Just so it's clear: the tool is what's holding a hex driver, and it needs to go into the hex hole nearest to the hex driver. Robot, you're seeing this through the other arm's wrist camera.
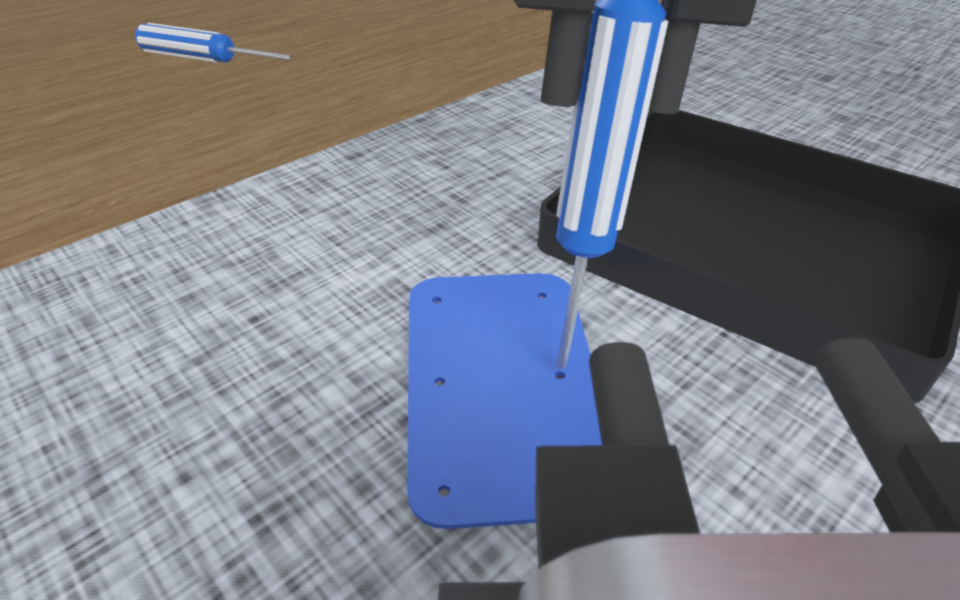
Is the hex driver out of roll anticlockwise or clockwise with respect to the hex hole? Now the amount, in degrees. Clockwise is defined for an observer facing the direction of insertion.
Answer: Unclear from this view: somewhere between 9 degrees clockwise and 22 degrees anticlockwise. I'd look again from closer, or from another side.
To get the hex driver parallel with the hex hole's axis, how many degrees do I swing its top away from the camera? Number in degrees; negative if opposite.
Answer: -9
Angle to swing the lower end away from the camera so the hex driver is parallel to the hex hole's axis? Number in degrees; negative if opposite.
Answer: +9
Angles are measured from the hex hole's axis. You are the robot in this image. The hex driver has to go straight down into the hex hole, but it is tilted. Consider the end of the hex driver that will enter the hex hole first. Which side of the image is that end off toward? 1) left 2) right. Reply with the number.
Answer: 1
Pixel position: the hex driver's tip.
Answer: (561, 366)
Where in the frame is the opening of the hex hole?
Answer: (560, 375)
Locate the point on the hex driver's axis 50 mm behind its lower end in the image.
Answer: (583, 247)
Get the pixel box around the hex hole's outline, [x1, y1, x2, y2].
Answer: [554, 371, 565, 379]
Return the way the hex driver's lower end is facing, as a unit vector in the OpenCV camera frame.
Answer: [-0.09, 0.84, 0.54]
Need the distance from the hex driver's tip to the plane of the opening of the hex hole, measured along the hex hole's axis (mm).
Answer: 4.7 mm
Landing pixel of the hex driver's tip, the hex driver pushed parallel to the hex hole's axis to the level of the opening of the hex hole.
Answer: (559, 374)
